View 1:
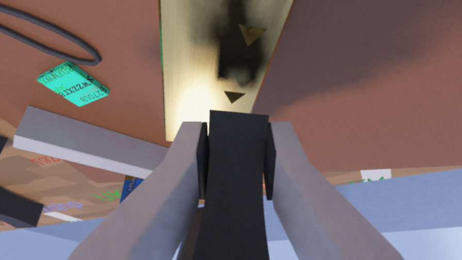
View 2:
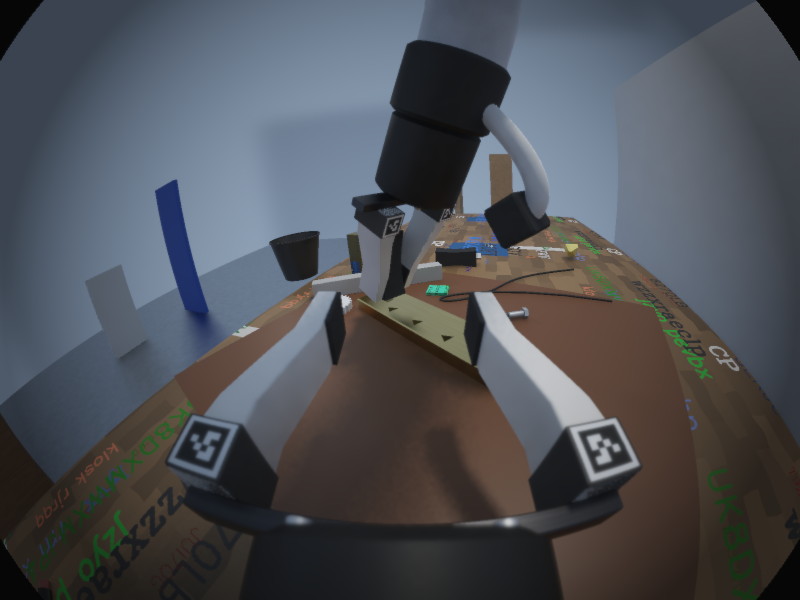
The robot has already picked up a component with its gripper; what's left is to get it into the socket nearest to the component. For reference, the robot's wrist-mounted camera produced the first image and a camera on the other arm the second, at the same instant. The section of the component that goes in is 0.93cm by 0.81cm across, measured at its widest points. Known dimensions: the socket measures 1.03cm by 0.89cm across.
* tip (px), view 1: (237, 115)
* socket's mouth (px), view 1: (233, 96)
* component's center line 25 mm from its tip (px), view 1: (234, 166)
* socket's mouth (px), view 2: (392, 309)
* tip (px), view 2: (387, 300)
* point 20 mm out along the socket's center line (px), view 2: (389, 289)
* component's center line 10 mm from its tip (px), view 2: (386, 290)
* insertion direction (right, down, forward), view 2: [0.09, 0.91, 0.40]
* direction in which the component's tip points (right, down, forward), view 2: [0.04, 0.91, 0.40]
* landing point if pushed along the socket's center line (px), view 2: (388, 308)
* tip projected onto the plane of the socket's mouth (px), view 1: (237, 100)
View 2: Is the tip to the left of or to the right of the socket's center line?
left
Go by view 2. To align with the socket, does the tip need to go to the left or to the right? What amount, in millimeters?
3.3 mm right
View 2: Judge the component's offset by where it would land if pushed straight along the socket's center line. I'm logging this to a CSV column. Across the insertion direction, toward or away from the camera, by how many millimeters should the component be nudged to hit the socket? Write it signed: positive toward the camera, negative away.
1.2
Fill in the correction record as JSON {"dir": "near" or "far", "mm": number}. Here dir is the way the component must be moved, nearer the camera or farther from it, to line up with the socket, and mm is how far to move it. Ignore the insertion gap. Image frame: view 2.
{"dir": "near", "mm": 1.2}
